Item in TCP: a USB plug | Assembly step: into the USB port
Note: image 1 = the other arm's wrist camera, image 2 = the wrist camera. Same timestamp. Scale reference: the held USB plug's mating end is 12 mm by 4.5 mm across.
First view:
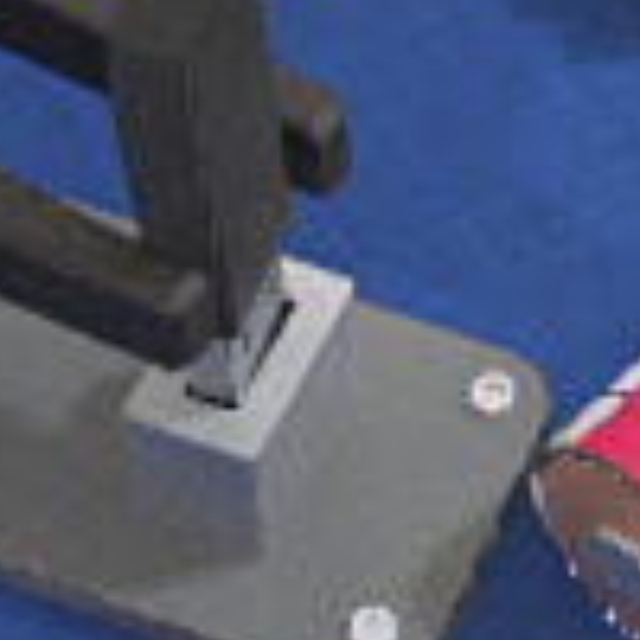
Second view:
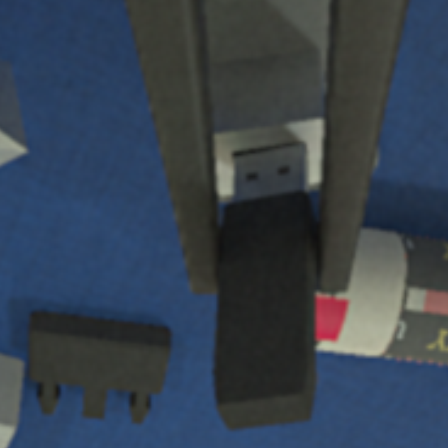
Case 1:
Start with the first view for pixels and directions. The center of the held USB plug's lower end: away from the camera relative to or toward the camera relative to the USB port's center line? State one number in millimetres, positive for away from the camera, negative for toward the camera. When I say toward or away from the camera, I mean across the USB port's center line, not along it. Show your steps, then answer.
The first view: tip at (240, 341), USB port at (241, 346)
The second view: tip at (271, 160), USB port at (270, 158)
Let g be the gap along the axis, d the offset away from the first view's camera, and s the offset to the right in the first view
s ≈ 0.0 mm
In the first view it looks 0.5 mm out along the axis: 0.56 g + 0.83 d = 0.5
In the second view it looks 0.2 mm out along the axis: 0.66 g - 0.46 d + 0.6 s = 0.2
Solving: g = 0.5 mm, d = 0.3 mm
=> 0.3

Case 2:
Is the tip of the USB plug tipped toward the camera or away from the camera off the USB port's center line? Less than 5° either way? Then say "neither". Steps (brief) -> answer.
Tip at (240, 341)
30 mm back along its center line: (204, 146)
If it were straight, that would be at (220, 134)
The difference has a component of 9.8 px toward the camera
At about 9.68 px/mm, that's 9.8 / 9.68 = 1.0 mm
Its rear end leans asin(1.0 / 30) = 2° that way, so its tip points away from the camera
=> neither

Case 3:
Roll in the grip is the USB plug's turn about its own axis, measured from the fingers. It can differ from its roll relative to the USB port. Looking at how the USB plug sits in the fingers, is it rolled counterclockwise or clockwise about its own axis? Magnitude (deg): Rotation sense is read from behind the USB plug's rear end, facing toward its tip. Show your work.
Across its tip, its midline runs from (216, 335) to (264, 346)
Square in the fingers, that would run from (219, 330) to (261, 351)
So it's rolled about 14° counterclockwise
=> counterclockwise, 14°

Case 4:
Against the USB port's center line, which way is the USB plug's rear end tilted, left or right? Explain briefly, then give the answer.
Tip at (240, 341)
30 mm back along its center line: (204, 146)
If it were straight, that would be at (220, 134)
The difference has a component of 17.8 px left
At about 12.59 px/mm, that's 17.8 / 12.59 = 1.4 mm
Its rear end leans asin(1.4 / 30) = 3° that way, so its tip points right
=> left

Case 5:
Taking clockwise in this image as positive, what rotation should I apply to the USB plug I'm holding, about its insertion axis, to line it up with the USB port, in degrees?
+6°

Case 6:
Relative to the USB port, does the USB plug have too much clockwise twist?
No.
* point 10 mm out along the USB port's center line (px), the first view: (234, 281)
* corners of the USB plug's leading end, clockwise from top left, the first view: (240, 280), (288, 291), (239, 404), (191, 392)
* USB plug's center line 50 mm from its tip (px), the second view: (264, 407)
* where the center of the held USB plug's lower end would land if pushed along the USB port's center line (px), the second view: (271, 158)
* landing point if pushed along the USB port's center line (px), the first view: (240, 344)
